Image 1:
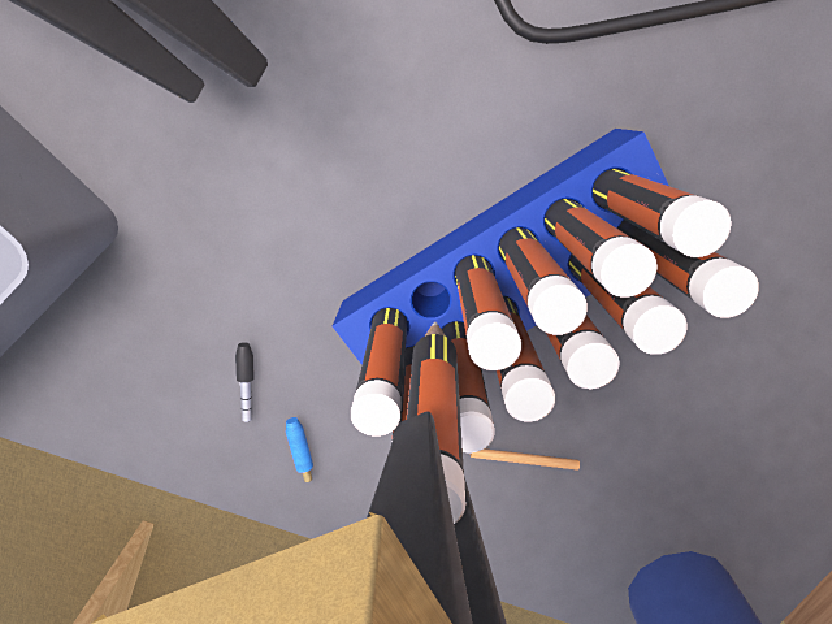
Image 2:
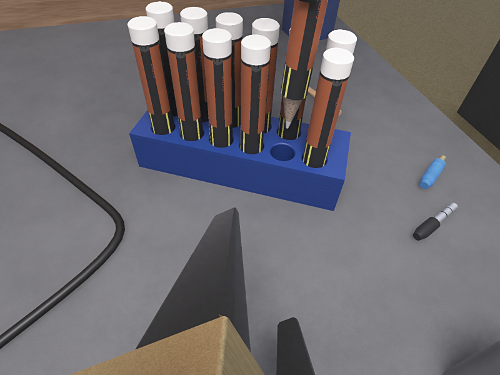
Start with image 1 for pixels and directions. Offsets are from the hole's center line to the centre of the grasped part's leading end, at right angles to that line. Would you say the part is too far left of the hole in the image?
No
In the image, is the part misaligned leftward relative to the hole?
No
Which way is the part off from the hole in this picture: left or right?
right
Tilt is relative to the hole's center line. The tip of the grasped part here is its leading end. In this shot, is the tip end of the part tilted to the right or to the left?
It's tilted to the right.
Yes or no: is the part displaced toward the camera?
No
